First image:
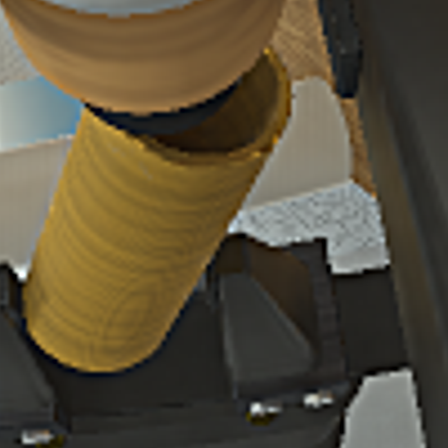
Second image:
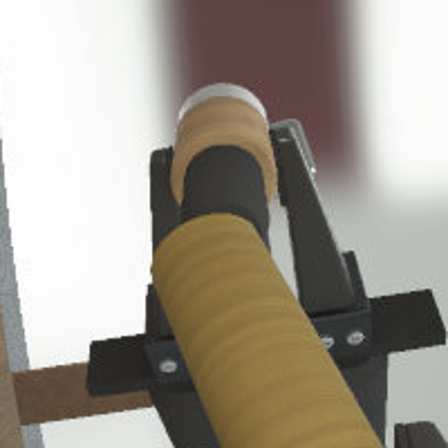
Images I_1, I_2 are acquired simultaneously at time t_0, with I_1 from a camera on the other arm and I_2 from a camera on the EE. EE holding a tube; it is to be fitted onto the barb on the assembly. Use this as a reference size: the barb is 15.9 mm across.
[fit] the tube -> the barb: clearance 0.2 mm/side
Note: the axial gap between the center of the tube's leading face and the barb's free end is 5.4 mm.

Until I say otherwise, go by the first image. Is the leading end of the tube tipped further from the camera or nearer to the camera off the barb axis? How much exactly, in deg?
17 degrees further

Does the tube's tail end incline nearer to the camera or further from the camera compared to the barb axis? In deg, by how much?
17 degrees nearer

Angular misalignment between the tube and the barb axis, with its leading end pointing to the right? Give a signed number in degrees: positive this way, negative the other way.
16

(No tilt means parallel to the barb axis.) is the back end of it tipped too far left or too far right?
left

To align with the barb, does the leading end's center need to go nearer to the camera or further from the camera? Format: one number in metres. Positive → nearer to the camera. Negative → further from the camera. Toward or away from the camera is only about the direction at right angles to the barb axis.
-0.0004

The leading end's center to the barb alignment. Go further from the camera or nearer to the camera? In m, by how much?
0.0004 m further

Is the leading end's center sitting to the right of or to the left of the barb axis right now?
Right

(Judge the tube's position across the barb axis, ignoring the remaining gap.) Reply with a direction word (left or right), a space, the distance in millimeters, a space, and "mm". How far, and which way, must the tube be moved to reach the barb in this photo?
left 3.5 mm
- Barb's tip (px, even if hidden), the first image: (157, 66)
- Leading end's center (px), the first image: (197, 82)
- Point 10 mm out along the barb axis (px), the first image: (161, 95)
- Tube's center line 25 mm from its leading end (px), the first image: (142, 205)
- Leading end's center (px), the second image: (205, 258)
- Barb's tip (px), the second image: (225, 235)
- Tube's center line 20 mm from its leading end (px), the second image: (250, 348)
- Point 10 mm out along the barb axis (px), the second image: (226, 266)
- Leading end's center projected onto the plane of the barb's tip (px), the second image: (205, 242)
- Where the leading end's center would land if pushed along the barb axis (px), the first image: (196, 66)
